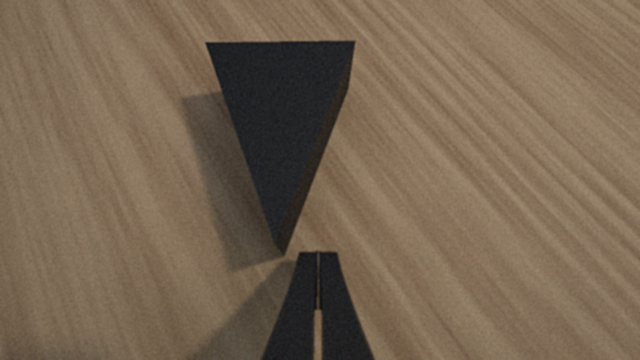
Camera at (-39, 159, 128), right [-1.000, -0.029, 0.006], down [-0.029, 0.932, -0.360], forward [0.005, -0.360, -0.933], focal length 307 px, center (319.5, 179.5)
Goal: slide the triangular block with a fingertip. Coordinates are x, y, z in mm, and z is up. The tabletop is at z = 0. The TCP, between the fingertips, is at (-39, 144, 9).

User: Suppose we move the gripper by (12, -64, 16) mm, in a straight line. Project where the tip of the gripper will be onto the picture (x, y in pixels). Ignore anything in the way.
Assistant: (292, 88)

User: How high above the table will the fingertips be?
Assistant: 25 mm

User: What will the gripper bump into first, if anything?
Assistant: The triangular block

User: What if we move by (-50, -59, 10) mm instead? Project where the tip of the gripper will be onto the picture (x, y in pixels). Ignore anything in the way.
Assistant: (443, 113)

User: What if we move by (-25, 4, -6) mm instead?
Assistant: (381, 271)

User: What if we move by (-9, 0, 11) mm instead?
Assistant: (344, 254)
